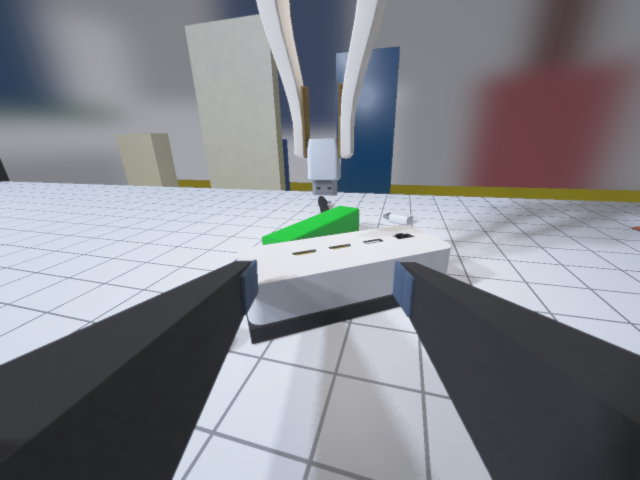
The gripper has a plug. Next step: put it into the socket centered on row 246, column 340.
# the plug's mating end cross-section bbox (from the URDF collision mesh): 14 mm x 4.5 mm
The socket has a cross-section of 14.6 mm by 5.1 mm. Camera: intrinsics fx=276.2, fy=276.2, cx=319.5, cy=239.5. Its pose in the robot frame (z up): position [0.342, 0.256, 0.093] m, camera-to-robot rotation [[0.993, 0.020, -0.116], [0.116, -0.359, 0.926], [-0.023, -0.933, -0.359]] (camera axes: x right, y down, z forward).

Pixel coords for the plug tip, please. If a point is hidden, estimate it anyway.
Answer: (324, 195)

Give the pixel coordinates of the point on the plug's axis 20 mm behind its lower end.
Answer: (324, 158)

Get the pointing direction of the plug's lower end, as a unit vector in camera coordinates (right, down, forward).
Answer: [0.02, 0.94, 0.34]

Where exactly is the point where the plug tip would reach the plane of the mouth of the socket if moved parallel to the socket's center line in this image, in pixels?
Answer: (325, 245)

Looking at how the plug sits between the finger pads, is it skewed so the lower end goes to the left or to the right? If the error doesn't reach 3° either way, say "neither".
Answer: neither

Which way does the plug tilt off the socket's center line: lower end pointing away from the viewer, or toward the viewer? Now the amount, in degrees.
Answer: 1.4° toward

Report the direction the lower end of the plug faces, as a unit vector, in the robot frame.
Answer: [0.00, -0.02, -1.00]

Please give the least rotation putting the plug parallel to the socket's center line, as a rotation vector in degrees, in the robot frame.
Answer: [1, 0, 0]

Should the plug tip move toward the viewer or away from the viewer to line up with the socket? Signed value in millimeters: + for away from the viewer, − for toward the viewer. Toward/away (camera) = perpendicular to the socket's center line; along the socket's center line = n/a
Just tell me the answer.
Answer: -2

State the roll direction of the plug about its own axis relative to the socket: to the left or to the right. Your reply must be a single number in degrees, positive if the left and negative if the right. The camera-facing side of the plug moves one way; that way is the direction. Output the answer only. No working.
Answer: +30.8

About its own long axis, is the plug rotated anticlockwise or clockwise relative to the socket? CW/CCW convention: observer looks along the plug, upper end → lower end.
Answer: clockwise
